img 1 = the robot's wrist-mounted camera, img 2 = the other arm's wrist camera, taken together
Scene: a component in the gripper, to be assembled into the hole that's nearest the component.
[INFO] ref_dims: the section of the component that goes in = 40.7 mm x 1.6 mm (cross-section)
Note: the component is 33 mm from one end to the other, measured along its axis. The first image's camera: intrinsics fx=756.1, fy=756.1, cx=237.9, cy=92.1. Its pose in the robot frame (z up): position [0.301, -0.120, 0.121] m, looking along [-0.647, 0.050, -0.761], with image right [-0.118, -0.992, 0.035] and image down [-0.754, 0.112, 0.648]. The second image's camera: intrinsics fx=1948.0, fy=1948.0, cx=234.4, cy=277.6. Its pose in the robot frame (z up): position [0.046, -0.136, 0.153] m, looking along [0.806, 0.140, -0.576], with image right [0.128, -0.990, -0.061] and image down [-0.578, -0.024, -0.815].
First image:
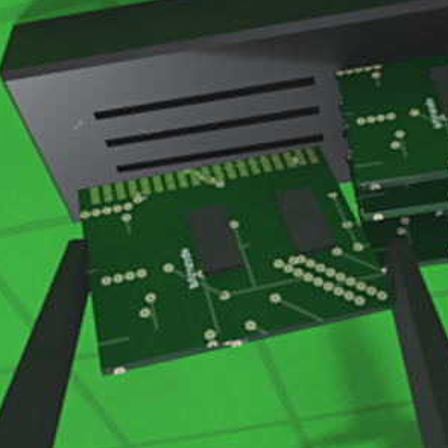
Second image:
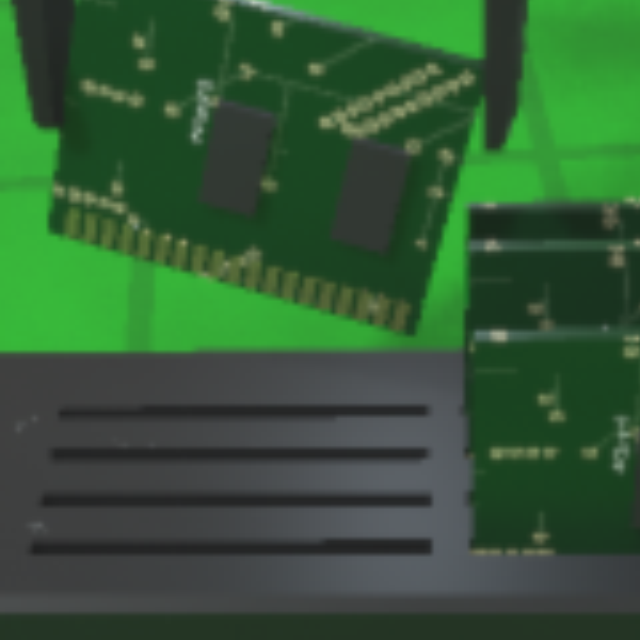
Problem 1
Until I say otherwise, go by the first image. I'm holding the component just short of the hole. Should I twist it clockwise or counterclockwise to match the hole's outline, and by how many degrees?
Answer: Counterclockwise, 11 degrees.
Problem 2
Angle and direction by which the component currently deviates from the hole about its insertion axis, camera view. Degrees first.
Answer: 11° clockwise
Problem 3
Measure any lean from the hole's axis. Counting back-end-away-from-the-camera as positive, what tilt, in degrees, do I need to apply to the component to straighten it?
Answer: 2 degrees
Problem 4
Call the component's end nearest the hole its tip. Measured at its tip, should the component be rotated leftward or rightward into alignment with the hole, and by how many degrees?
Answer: Rightward, 13°
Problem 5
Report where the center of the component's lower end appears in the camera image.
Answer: [201, 169]
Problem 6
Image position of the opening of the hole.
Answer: [203, 98]
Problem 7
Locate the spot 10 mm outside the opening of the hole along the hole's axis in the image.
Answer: [203, 136]
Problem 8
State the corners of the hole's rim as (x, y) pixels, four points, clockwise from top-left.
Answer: [92, 112], [314, 75], [315, 84], [96, 120]
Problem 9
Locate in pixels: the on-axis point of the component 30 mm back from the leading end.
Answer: [249, 320]
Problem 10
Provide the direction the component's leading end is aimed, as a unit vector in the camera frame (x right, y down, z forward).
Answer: [-0.25, -0.60, 0.76]
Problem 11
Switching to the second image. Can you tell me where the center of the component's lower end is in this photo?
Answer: [230, 281]
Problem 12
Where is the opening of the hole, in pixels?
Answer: [242, 411]
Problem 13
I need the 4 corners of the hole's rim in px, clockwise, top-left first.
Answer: [60, 407], [428, 404], [428, 416], [58, 419]
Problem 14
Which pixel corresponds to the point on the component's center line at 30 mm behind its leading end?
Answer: [279, 36]
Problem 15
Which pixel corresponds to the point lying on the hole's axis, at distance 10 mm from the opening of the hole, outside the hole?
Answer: [236, 340]
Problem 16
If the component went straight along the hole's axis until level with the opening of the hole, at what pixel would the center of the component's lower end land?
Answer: [240, 411]
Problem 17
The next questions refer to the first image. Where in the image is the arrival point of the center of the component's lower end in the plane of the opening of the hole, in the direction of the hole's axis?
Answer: [201, 98]
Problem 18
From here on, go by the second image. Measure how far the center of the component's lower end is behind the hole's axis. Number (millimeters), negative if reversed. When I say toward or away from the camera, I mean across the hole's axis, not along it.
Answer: 0.0
